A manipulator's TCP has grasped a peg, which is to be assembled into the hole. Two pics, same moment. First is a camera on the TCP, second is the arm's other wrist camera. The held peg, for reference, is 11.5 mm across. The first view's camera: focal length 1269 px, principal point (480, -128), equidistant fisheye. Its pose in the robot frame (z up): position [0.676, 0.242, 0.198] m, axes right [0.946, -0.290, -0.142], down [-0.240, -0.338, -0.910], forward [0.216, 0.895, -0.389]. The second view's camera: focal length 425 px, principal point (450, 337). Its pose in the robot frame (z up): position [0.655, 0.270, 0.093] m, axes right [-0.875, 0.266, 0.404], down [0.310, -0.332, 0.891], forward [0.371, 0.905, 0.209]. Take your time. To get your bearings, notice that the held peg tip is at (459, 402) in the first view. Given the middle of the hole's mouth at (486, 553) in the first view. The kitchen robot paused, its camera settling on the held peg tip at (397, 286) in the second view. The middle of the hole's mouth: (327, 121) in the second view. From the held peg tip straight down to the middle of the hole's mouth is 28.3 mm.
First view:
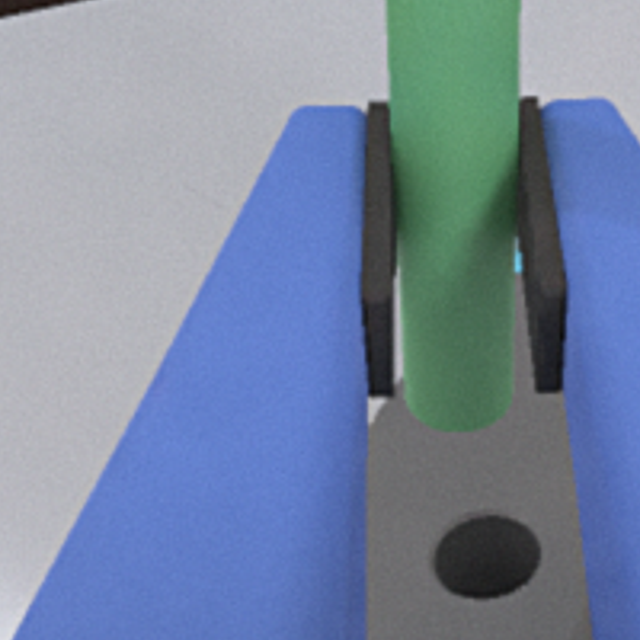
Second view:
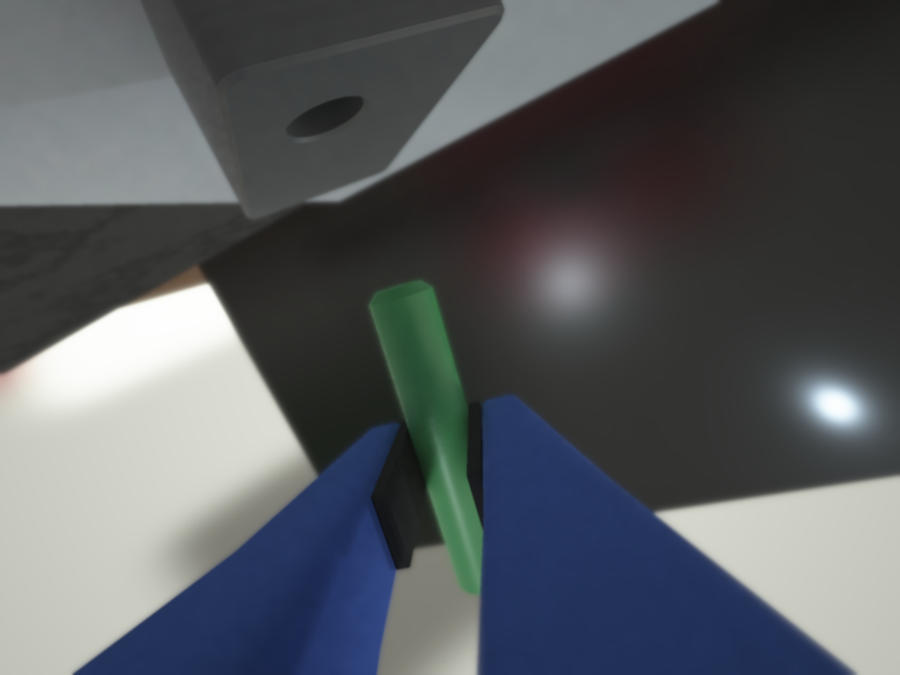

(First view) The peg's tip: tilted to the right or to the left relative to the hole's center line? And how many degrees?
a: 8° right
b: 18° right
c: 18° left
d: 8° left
d
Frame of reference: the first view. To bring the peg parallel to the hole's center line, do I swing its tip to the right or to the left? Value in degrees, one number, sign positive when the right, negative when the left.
8
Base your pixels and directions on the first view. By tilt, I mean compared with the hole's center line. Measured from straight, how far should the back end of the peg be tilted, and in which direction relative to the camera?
3°, away from the camera
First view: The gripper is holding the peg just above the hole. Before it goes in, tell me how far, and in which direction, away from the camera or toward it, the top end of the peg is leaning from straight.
3 degrees, toward the camera
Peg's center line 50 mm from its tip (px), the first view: (453, 7)
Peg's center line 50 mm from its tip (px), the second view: (472, 532)
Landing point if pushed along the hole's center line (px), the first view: (494, 552)
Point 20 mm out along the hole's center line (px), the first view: (461, 452)
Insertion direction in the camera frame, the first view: [0.14, 0.91, 0.39]
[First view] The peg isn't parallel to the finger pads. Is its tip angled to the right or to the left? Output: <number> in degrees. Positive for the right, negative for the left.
0
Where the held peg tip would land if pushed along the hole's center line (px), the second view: (321, 124)
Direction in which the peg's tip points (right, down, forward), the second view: [-0.27, -0.94, -0.19]
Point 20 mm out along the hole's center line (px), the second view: (382, 239)
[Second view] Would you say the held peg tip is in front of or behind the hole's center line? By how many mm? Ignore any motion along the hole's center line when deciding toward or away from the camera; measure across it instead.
Behind, 0.3 mm
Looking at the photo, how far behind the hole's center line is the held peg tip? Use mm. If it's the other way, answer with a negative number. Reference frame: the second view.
0.3
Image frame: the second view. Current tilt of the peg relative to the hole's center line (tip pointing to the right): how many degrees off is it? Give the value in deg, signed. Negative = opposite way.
8
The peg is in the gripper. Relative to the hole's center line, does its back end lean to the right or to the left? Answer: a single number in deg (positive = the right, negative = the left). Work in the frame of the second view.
-8
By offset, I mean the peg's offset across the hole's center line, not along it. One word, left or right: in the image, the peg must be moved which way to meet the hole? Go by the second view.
right
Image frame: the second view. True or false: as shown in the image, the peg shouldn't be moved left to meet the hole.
True
